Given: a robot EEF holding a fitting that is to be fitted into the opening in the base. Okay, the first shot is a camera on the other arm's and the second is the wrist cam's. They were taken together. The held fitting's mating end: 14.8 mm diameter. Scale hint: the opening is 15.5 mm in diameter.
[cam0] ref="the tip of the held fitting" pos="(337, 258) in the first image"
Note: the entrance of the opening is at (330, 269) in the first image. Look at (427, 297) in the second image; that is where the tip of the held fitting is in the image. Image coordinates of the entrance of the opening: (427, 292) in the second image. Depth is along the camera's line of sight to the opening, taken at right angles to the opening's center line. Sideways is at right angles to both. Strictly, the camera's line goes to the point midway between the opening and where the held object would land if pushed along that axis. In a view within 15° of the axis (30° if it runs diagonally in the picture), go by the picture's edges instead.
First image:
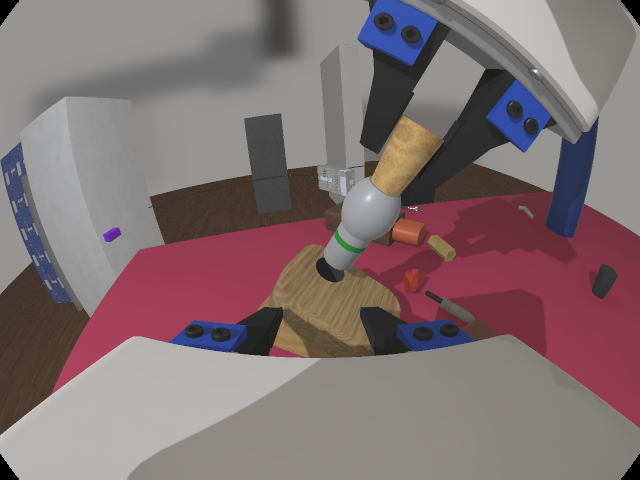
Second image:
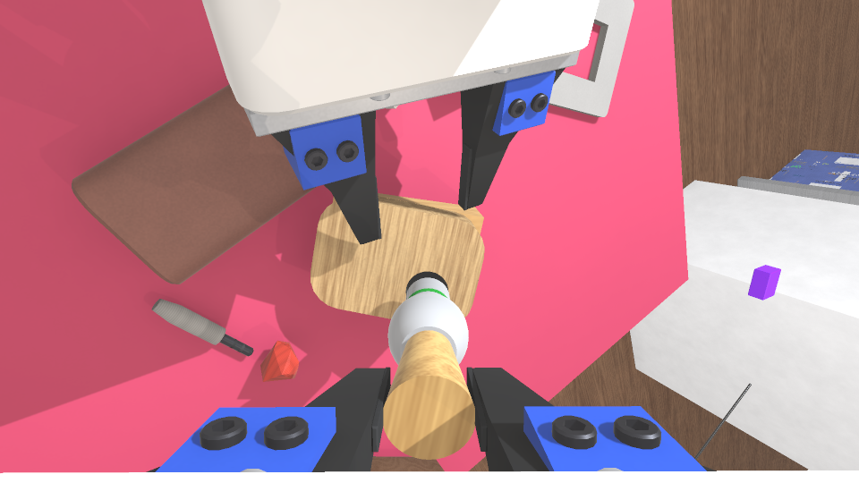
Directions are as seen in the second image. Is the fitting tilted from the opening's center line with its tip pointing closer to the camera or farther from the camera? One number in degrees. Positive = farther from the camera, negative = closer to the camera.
0

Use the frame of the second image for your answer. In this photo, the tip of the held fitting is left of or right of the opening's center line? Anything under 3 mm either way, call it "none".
none

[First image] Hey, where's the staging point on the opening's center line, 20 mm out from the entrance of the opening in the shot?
(349, 241)

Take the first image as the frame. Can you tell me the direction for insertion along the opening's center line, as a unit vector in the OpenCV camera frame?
[-0.39, 0.69, 0.60]

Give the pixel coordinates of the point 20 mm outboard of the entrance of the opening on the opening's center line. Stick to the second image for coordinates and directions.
(427, 312)

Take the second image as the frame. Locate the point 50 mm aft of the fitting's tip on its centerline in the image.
(428, 371)

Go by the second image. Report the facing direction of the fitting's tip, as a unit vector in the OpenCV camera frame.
[0.00, -0.21, 0.98]

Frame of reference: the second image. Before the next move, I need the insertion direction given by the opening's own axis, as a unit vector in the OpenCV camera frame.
[0.00, -0.21, 0.98]

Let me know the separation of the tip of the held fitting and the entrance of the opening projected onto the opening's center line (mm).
9 mm

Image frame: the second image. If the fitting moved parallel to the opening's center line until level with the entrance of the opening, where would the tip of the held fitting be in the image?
(427, 289)

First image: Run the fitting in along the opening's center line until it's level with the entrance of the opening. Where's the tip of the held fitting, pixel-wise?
(329, 270)
